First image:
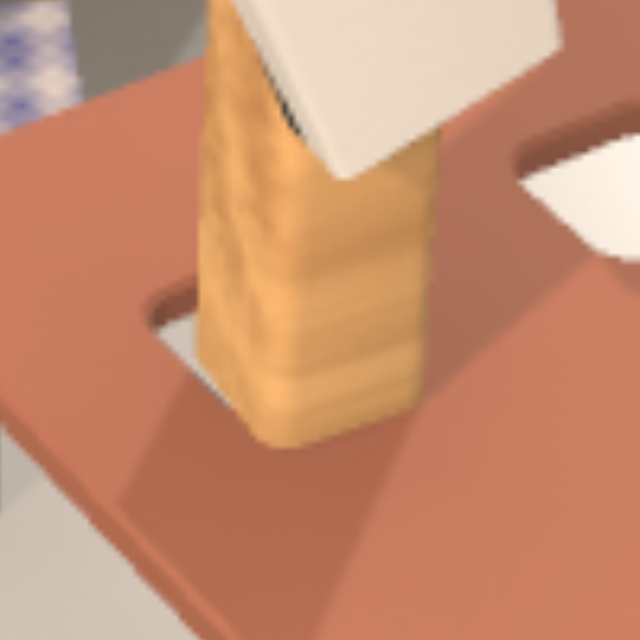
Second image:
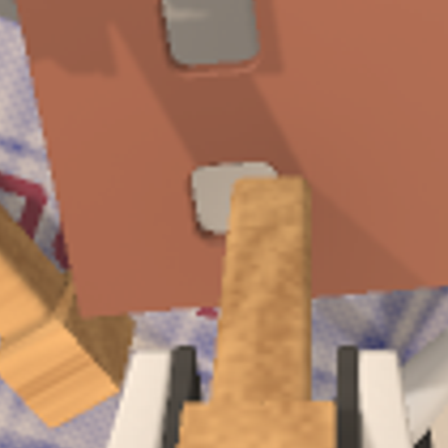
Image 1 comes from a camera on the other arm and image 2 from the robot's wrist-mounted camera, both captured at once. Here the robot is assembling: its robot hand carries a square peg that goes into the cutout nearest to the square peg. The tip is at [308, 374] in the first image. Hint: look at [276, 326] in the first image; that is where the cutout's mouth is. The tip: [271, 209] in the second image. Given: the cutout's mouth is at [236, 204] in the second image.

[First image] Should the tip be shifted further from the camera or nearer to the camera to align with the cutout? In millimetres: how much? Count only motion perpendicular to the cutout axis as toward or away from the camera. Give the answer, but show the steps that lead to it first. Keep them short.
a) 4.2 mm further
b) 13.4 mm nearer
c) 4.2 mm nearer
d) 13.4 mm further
The first image: tip at [308, 374], cutout at [276, 326]
The second image: tip at [271, 209], cutout at [236, 204]
Let g be the gap along the axis, d the offset away from the first image's camera, and s the offset to the right in the first image
s ≈ 1.8 mm
In the first image it looks -2.5 mm out along the axis: 0.77 g + 0.64 d = -2.5
In the second image it looks 4.6 mm across the axis (right is positive): -0.93 d + 0.36 s = 4.6
Solving: g = 0.3 mm, d = -4.2 mm
Answer: a
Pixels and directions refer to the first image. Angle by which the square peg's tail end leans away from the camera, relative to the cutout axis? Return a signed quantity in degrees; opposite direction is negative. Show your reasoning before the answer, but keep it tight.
If it were straight, the square peg would be seen about 50° from end-on
It's seen about 48° from end-on
Its tail end leans 50 - 48 = 2° nearer to the camera, so its tip points further from the camera
Answer: -2
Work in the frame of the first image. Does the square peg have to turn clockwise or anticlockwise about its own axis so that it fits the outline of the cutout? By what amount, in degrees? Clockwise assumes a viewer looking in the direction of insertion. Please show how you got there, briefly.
Across its tip, its midline runs from [226, 401] to [389, 347]
Matched to the cutout, that would run from [231, 406] to [384, 342]
So it's rolled about 6° clockwise
Answer: 6° anticlockwise
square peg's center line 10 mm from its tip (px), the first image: [315, 232]
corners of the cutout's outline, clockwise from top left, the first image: [132, 305], [303, 235], [422, 347], [248, 421]
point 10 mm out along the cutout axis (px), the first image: [280, 182]
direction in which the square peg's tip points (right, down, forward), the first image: [-0.01, 0.84, 0.55]
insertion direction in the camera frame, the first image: [0.01, 0.85, 0.53]
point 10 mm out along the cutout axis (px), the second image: [228, 257]
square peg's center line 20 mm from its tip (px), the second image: [266, 324]
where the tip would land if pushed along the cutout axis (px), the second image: [271, 208]
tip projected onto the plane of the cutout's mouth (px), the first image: [308, 378]
